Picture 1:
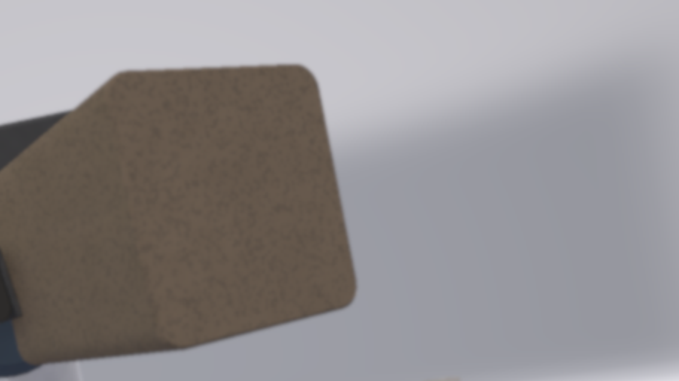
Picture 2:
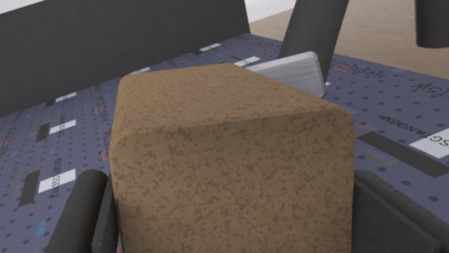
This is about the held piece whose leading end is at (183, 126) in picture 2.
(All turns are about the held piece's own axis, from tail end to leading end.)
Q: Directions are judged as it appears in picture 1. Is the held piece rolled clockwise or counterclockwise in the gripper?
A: clockwise
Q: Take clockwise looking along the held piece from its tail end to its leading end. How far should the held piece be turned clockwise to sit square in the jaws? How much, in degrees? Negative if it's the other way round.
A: 6
